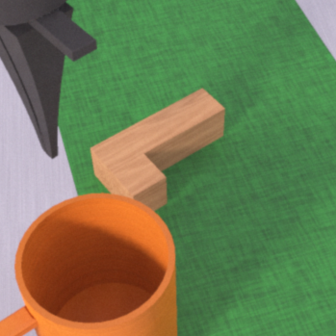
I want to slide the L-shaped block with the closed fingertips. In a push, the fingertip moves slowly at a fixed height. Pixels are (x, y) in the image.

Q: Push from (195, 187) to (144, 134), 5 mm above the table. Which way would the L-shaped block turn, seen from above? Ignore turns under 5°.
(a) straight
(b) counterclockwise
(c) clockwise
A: b
